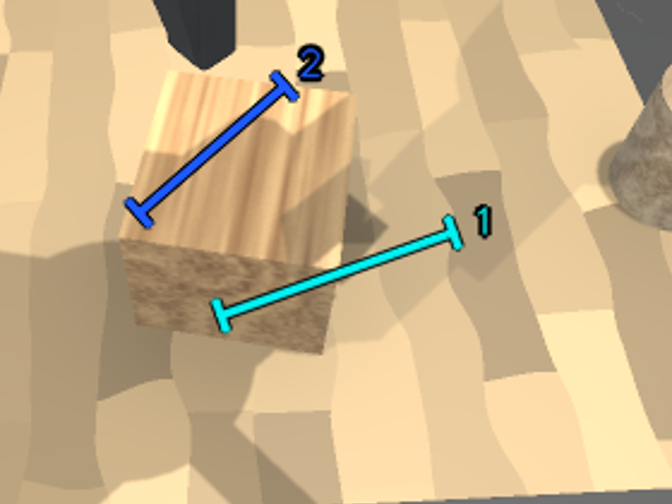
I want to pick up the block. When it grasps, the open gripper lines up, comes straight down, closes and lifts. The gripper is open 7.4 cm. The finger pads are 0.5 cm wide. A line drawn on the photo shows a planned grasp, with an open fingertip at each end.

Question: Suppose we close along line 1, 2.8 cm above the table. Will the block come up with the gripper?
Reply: No.
